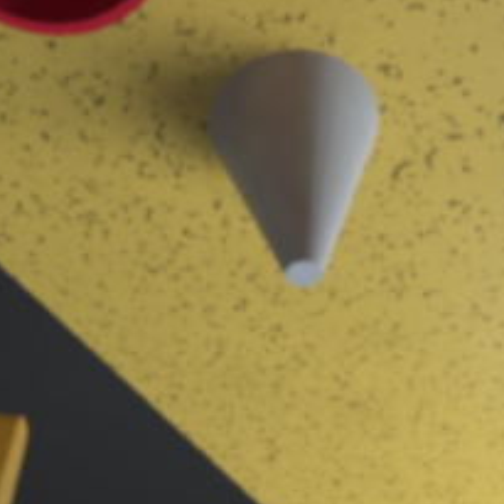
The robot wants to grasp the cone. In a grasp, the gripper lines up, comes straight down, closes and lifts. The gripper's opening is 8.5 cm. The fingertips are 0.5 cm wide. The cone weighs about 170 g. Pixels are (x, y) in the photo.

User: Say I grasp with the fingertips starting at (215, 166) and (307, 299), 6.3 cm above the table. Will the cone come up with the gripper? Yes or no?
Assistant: No
